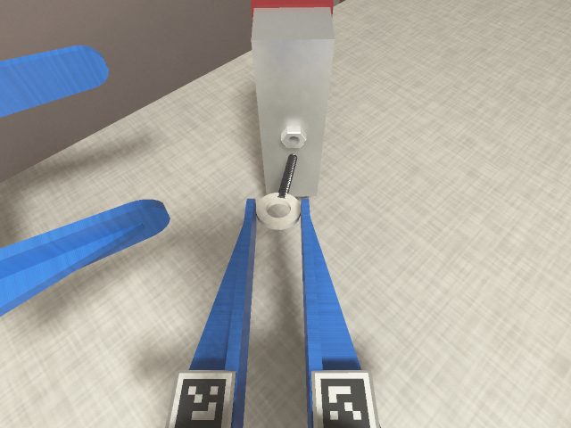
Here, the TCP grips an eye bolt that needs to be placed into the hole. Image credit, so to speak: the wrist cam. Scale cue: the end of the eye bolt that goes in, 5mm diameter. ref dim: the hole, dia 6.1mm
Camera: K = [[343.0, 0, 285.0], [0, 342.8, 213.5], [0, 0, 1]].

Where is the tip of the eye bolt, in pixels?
(293, 157)

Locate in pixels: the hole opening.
(293, 140)

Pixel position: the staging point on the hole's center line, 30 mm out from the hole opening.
(294, 187)

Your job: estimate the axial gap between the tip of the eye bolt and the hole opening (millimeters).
3

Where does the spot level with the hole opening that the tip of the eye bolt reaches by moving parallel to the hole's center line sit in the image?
(292, 153)

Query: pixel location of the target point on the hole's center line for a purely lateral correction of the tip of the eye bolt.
(293, 144)

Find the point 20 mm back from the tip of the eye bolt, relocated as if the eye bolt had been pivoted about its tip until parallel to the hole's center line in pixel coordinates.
(293, 187)

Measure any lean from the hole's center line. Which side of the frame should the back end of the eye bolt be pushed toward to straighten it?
Right

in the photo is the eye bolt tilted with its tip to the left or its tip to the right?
right

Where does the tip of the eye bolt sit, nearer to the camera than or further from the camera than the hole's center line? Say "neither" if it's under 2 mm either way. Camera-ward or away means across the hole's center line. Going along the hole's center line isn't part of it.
Further

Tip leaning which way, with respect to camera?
Away from the camera.

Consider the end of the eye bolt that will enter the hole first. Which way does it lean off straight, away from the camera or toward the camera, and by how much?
Away from the camera, 9°

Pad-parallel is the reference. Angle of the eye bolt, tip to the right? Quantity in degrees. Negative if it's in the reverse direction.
11

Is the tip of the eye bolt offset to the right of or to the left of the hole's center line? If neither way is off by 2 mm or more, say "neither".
neither
